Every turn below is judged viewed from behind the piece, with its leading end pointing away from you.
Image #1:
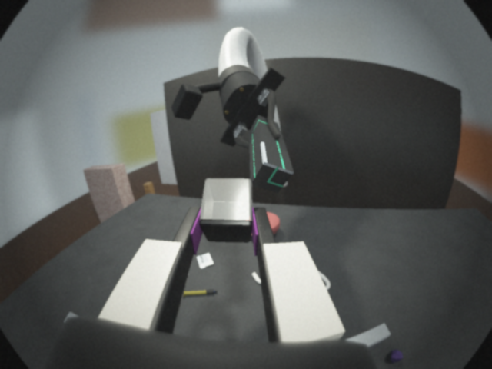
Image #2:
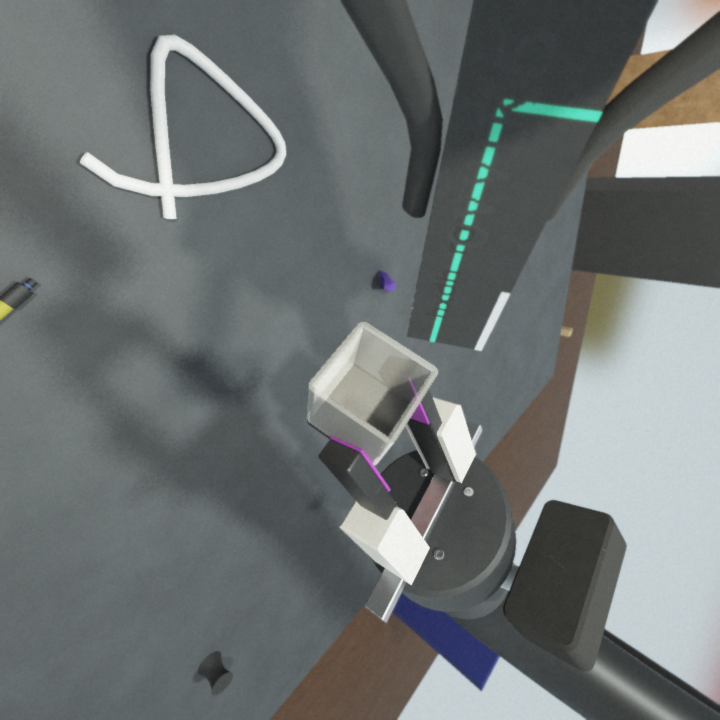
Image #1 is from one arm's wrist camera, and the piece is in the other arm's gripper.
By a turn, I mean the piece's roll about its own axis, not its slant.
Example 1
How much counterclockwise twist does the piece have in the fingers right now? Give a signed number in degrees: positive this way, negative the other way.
-11

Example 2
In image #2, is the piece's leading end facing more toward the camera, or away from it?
away

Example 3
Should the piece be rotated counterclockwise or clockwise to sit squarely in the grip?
counterclockwise
